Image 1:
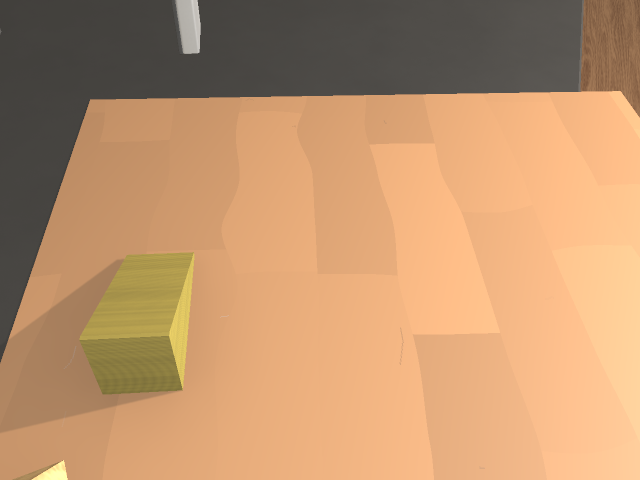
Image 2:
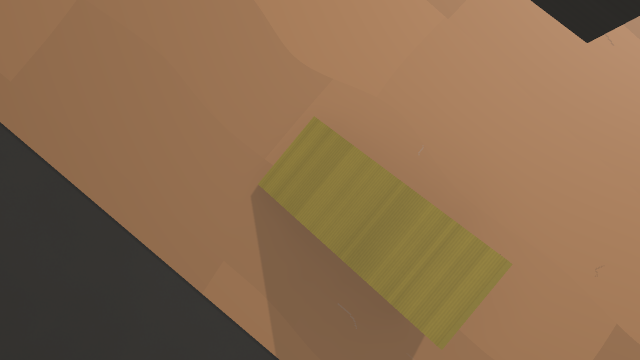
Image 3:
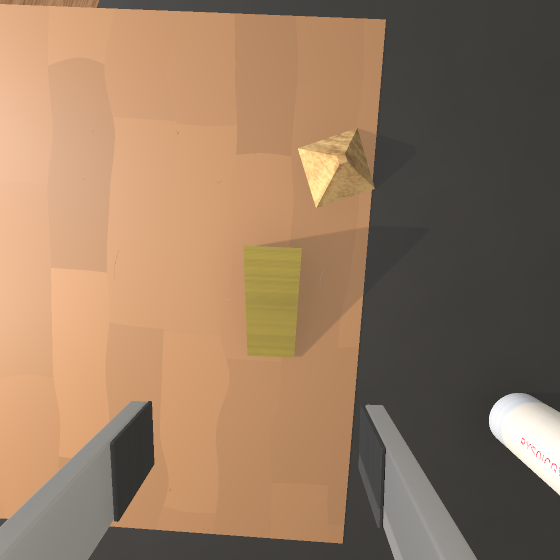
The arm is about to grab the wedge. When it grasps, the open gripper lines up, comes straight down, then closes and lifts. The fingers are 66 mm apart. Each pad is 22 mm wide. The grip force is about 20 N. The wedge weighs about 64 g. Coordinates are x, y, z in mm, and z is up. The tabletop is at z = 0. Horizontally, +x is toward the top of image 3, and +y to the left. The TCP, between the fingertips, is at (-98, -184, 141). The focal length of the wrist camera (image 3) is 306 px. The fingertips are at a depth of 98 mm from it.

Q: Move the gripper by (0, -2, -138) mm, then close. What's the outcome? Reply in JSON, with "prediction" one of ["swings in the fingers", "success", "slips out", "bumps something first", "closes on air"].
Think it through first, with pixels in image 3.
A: Open fingertips: (234, 326) and (320, 327)
Their height above the table: 3 mm
Way in: clear.
The fingers overlap it by 17 mm from their tips.
Width at the pads: 36 mm
Once gripped, the pads press on it head-on.
Weight: about 64 g
Center of mass: (272, 289), 30 mm horizontally from the middle of where it's gripped
The pads can hold that.
Answer: {"prediction": "success"}

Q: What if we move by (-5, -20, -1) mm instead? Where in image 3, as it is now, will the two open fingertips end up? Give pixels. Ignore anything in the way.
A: (216, 446) and (421, 450)

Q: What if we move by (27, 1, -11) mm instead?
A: (162, 340) and (352, 342)

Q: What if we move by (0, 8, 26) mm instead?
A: (71, 497) and (349, 503)

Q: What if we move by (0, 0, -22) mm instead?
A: (178, 398) and (346, 401)

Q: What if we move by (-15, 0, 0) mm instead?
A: (155, 474) and (358, 479)

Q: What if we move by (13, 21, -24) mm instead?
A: (125, 364) and (291, 366)
